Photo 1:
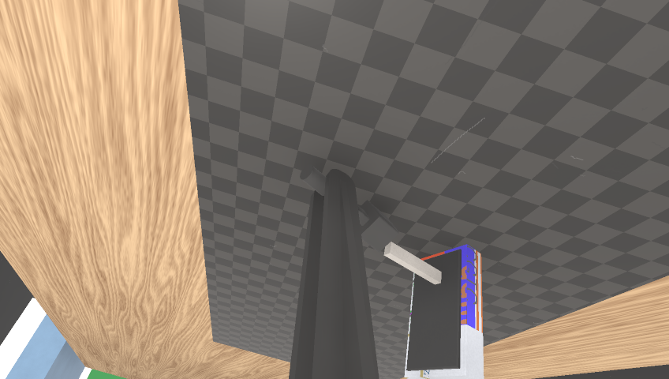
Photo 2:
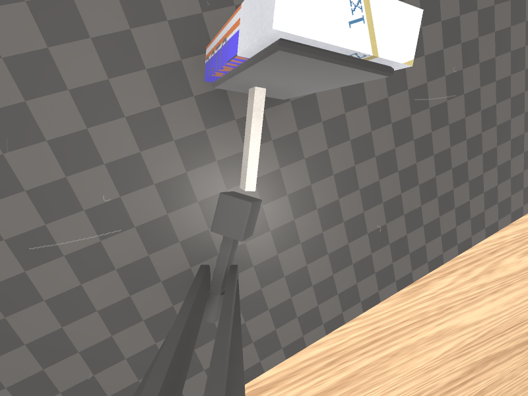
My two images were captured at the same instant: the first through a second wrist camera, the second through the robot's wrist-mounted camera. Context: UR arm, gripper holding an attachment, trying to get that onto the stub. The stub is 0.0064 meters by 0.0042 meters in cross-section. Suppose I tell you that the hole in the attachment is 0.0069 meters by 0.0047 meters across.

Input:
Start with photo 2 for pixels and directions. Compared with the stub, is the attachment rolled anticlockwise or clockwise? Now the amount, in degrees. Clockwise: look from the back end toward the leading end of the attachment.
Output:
38° anticlockwise

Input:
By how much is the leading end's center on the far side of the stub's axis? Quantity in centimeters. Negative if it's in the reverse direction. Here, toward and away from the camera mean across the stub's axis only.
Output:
0.61

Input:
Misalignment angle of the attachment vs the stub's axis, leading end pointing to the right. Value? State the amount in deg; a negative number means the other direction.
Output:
9

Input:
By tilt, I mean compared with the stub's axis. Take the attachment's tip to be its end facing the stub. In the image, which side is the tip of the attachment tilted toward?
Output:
Right

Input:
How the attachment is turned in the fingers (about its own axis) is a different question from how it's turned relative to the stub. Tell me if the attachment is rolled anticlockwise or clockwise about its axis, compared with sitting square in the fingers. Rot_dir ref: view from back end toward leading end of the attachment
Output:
Anticlockwise

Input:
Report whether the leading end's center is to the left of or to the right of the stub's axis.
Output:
Left

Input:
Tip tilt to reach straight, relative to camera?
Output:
3° toward the camera.

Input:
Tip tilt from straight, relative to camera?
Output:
3° away from the camera.
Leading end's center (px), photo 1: (383, 234)
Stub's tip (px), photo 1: (387, 248)
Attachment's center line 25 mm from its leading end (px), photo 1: (350, 208)
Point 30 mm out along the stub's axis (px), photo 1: (341, 221)
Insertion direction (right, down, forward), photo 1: [0.78, 0.49, 0.40]
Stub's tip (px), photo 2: (247, 189)
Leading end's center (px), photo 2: (242, 196)
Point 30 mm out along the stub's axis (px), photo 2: (240, 261)
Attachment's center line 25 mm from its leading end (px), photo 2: (227, 252)
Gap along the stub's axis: 0.39 cm
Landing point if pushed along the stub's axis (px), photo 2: (243, 186)
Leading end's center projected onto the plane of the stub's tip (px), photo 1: (388, 237)

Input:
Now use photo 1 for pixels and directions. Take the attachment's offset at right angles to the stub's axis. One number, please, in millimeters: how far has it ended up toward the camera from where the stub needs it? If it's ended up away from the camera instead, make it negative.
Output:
-4.0 mm

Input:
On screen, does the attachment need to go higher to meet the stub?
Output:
No

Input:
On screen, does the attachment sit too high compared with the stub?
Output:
Yes
